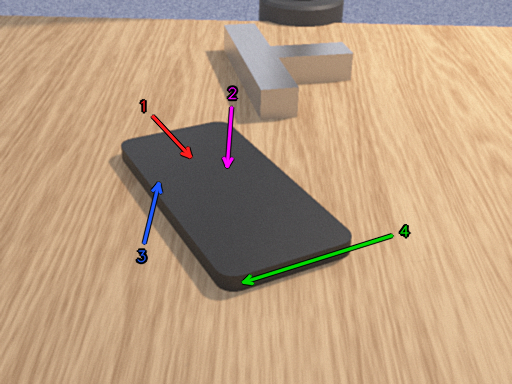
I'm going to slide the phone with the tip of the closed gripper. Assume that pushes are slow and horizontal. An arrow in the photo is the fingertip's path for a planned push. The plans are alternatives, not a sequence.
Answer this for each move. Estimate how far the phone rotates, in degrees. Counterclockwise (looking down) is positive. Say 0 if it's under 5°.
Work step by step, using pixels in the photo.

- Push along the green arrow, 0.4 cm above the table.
Center of mass: (224, 191)
Path: (391, 235) to (243, 282)
Looking along the push, its line passes 8.1 cm left of the center of mass.
Pushing on the left turns it clockwise.
Answer: -29

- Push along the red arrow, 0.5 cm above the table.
Center of mass: (224, 191)
Path: (153, 116) to (190, 156)
Looking along the push, its line passes 0.1 cm right of the center of mass.
That leaves almost no lever to turn it.
Answer: 0
